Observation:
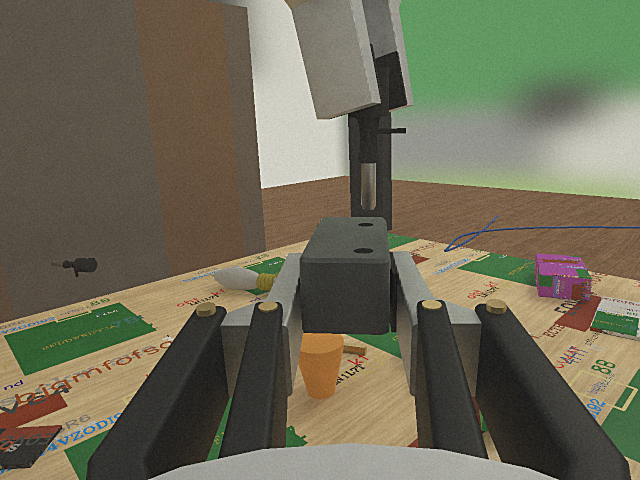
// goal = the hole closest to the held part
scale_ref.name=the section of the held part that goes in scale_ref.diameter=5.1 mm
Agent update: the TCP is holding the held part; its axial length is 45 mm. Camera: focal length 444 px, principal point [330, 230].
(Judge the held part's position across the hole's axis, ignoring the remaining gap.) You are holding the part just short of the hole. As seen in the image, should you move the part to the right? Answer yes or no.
No
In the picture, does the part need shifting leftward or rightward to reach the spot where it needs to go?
It needs shifting leftward.
